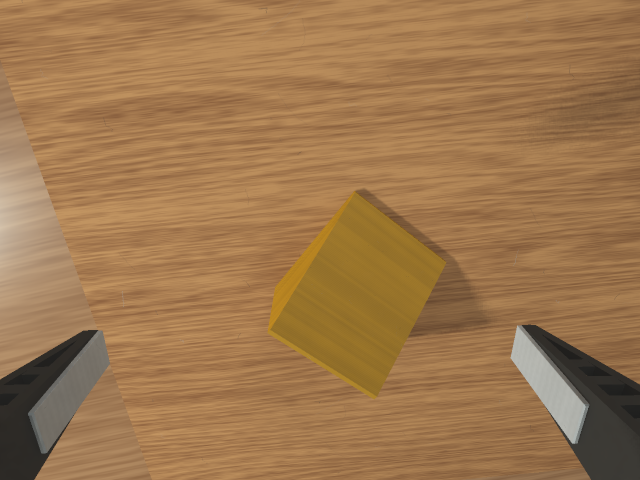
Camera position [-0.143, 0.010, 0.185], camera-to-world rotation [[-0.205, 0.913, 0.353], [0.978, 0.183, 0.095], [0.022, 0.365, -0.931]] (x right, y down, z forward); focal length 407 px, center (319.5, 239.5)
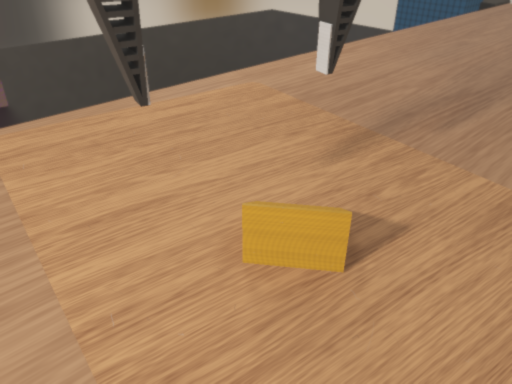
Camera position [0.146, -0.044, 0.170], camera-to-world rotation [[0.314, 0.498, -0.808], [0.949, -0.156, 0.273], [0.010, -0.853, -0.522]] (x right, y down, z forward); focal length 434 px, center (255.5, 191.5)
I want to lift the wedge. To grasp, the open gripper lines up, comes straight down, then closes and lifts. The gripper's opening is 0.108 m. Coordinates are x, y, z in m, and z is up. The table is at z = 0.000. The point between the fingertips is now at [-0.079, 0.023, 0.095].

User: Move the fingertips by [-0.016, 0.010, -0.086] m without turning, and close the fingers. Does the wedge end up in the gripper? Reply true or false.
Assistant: false

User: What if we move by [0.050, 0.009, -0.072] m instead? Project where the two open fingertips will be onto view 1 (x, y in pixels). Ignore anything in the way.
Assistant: [195, 343] and [423, 340]
